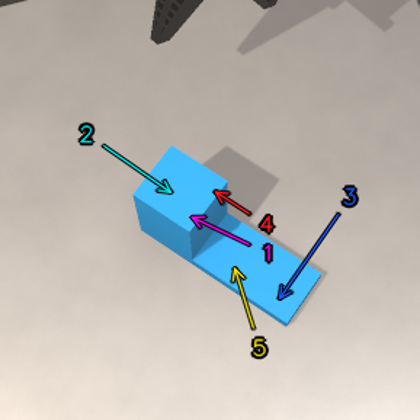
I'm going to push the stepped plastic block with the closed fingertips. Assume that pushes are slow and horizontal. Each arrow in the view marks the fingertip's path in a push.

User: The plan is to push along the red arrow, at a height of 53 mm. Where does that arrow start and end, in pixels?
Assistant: From [249, 213] to [215, 192]

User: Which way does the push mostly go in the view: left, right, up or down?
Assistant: left

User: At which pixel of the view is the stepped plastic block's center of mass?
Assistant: [197, 219]

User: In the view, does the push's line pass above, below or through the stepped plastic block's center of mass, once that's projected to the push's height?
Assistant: Above it

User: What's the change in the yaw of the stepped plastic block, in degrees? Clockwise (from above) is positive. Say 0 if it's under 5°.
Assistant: -13
